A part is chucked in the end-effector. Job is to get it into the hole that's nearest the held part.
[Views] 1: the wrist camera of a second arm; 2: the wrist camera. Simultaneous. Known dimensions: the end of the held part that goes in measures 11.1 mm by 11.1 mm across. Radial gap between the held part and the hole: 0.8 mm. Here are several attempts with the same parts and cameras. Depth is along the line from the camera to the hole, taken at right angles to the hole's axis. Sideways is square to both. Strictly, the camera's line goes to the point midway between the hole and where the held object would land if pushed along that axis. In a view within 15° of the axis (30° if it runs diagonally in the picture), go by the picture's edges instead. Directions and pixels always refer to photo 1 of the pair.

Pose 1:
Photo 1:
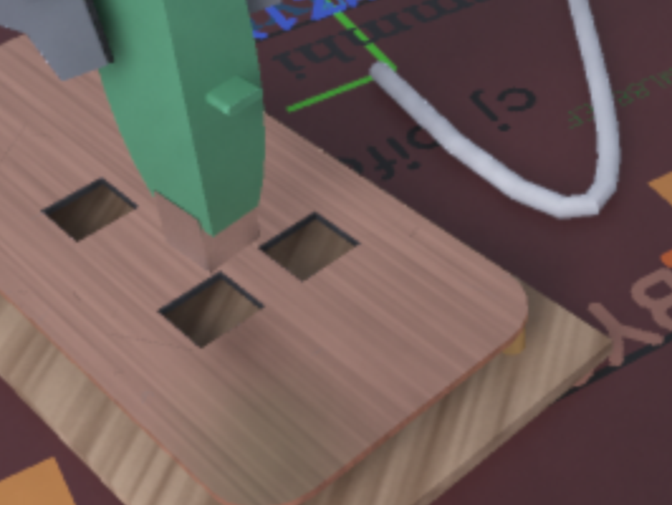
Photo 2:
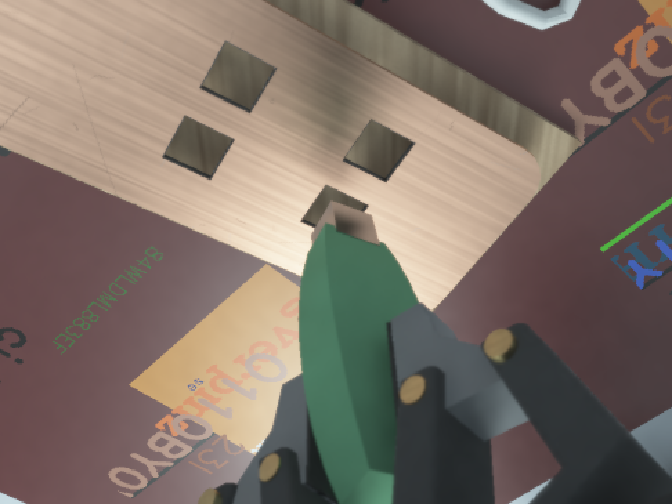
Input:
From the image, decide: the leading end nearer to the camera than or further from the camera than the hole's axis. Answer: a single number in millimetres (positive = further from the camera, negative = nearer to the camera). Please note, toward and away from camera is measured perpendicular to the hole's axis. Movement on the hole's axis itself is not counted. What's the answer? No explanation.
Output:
+3.4

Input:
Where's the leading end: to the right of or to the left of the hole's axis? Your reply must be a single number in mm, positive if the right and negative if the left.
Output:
+3.2

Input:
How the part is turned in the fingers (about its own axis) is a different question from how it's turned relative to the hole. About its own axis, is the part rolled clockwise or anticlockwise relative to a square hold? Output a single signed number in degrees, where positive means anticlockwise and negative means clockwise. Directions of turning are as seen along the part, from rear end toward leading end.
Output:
+22

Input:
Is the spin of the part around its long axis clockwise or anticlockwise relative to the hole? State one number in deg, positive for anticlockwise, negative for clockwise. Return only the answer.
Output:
+5
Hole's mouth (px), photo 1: [211, 308]
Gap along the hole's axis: 11.5 mm

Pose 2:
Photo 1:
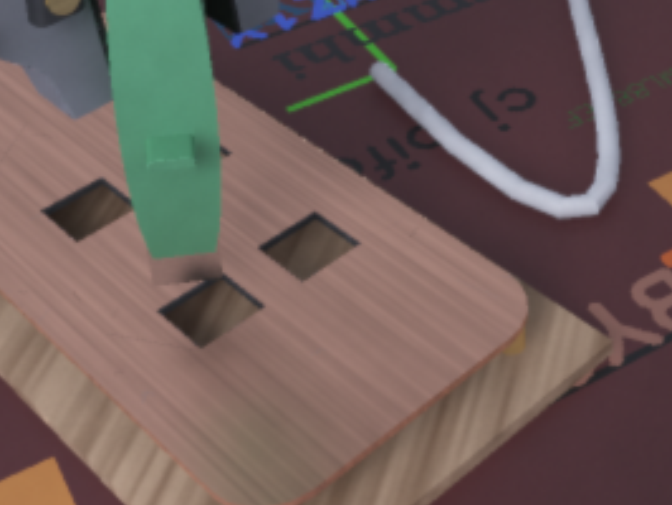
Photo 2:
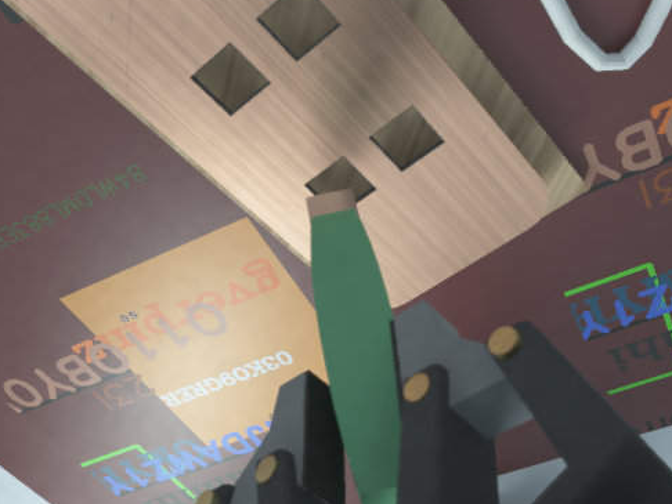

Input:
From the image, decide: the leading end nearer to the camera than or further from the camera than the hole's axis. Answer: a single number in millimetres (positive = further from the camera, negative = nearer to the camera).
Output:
+1.7

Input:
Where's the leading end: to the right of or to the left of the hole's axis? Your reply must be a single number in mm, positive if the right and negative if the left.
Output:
-1.8

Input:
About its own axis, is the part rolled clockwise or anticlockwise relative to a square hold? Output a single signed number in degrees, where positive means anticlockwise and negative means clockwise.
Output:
-32

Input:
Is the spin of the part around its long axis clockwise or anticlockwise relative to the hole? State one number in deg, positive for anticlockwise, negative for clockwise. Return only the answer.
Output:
-31
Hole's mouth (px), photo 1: [211, 308]
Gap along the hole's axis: 11.0 mm

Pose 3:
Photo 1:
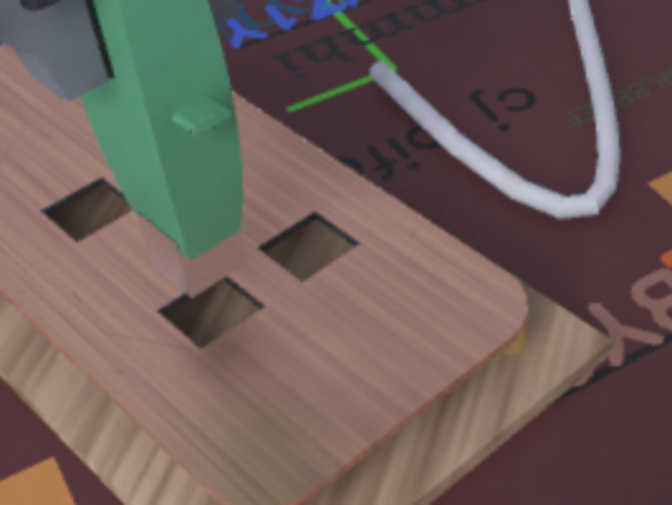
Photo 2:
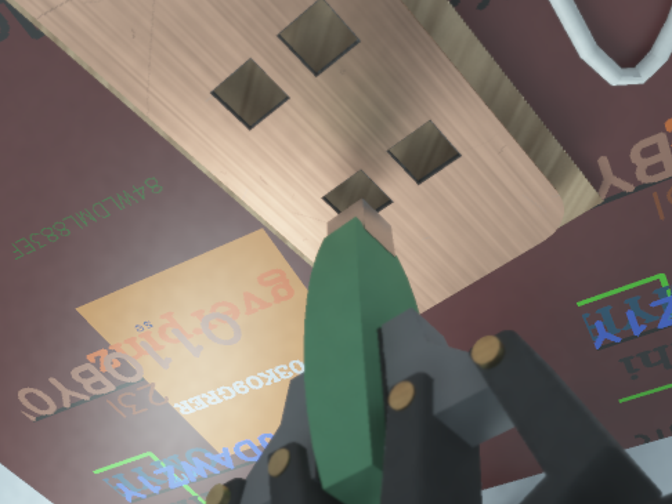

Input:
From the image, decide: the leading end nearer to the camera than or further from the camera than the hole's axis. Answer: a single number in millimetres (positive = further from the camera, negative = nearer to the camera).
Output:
0.0

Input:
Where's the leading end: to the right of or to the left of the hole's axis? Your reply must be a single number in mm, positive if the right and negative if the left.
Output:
0.0

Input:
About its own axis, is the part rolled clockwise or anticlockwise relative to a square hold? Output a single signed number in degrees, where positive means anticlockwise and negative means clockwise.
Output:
0

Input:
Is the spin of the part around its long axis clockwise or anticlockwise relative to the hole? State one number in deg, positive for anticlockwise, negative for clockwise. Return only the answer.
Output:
0
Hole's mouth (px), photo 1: [211, 308]
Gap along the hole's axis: 9.8 mm
